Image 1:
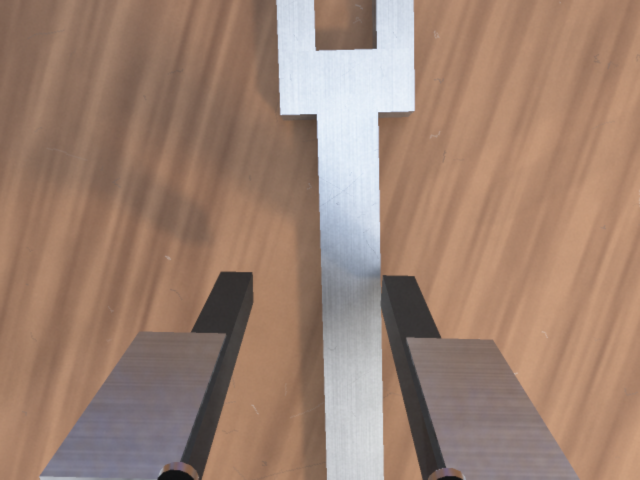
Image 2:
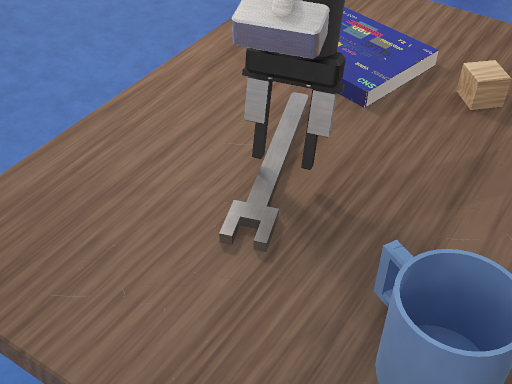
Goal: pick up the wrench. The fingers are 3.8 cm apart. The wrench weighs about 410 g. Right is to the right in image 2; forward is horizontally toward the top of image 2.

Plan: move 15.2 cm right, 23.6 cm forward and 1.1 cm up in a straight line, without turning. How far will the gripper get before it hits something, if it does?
All the way
